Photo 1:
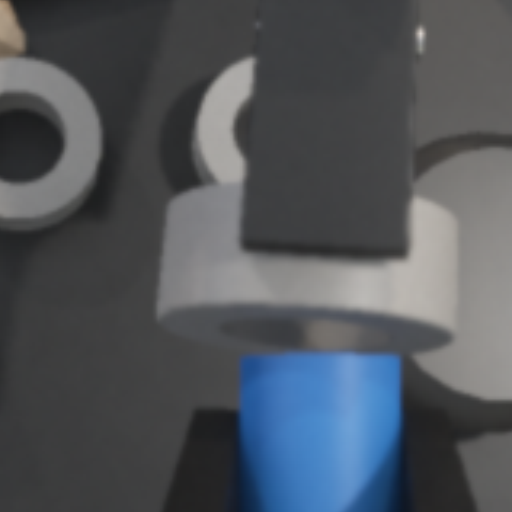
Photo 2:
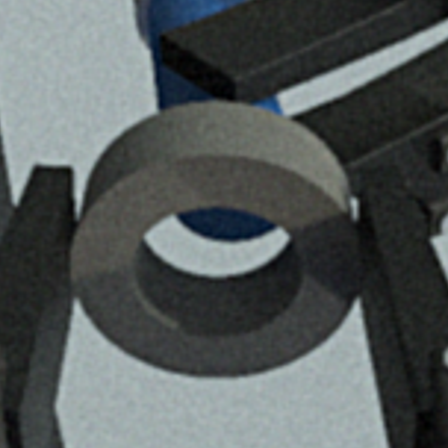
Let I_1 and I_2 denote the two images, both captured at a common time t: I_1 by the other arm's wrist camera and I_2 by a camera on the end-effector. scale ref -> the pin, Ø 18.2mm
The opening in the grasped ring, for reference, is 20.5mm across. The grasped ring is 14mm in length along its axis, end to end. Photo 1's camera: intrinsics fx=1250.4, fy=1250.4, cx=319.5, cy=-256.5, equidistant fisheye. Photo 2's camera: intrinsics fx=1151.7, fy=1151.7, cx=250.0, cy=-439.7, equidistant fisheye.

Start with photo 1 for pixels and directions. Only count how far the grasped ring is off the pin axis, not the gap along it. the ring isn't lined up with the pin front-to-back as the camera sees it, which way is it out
back, away from the camera
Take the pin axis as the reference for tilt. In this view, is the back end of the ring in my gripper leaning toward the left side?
No
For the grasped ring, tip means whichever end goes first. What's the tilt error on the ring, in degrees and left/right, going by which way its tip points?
3° left
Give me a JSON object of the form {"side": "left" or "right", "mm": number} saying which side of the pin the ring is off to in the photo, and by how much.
{"side": "left", "mm": 1.7}
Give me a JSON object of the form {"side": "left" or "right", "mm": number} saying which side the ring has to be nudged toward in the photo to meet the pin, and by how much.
{"side": "right", "mm": 1.7}
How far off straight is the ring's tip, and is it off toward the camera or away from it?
6°, toward the camera
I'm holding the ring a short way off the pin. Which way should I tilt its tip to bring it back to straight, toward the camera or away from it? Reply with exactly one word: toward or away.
away
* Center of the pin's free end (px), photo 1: (320, 358)
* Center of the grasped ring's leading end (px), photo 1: (305, 334)
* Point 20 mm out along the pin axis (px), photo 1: (320, 192)
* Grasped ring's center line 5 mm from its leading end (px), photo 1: (308, 294)
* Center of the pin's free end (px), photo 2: (236, 190)
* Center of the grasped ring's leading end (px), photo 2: (216, 214)
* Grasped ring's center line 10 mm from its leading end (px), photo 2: (216, 256)
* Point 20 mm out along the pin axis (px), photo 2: (257, 281)
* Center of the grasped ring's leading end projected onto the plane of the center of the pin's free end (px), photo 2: (214, 202)
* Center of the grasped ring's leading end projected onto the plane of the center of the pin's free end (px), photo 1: (305, 359)
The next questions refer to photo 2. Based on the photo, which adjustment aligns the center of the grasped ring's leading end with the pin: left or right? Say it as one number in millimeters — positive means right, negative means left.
3.2
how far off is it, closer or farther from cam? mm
farther, 1.2 mm
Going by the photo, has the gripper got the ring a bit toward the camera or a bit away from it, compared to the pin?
A bit away from the camera, 1.2 mm.
